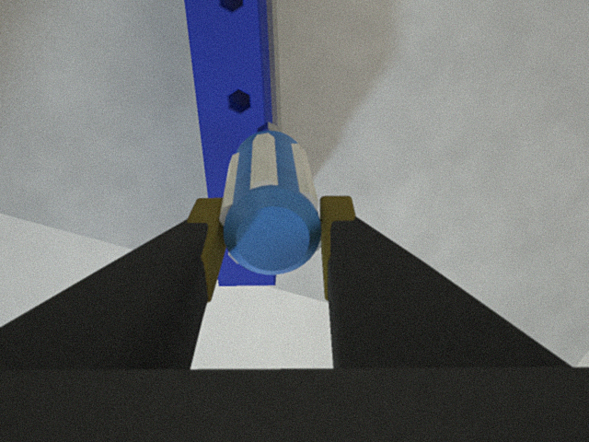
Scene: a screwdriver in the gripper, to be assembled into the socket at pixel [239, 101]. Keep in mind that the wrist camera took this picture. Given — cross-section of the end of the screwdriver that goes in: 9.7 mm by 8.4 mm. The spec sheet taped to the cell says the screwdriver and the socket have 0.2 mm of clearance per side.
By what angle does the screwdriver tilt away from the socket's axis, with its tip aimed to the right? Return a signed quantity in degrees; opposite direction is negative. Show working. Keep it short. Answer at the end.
Tip at (268, 133)
50 mm back along its center line: (270, 183)
If it were straight, that would be at (257, 184)
The difference has a component of 12.9 px to the right
At about 3.48 px/mm, that's 12.9 / 3.48 = 3.7 mm
Its back end leans asin(3.7 / 50) = 4° that way, so its tip points to the left
So: -4

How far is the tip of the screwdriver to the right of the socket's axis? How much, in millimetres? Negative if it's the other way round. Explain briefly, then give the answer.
Tip at (268, 133), socket at (239, 101)
Gap along the axis ≈ 24.8 mm
Pushed straight in, it lands at (272, 116)
Its miss has a component of 32.3 px to the right
Scale that way ≈ 2.36 px/mm
Offset = 32.3 / 2.36 = 13.7 mm
So: +13.7

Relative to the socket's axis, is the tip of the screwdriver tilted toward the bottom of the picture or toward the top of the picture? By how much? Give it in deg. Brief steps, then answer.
Tip at (268, 133)
50 mm back along its center line: (270, 183)
If it were straight, that would be at (257, 184)
The difference has a component of 1.0 px toward the top of the picture
At about 3.23 px/mm, that's 1.0 / 3.23 = 0.3 mm
Its back end leans asin(0.3 / 50) = 0° that way
So: 0°

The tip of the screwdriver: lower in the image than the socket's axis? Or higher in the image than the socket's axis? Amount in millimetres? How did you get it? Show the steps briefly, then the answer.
Tip at (268, 133), socket at (239, 101)
Gap along the axis ≈ 24.8 mm
Pushed straight in, it lands at (272, 116)
Its miss has a component of 15.0 px toward the bottom of the picture
Scale that way ≈ 2.35 px/mm
Offset = 15.0 / 2.35 = 6.4 mm
So: lower, 6.4 mm

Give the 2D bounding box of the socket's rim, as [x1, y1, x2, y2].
[228, 90, 250, 112]

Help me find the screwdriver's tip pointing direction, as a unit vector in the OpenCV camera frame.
[-0.05, -0.44, 0.89]

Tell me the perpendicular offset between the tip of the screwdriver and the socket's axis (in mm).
15.1 mm
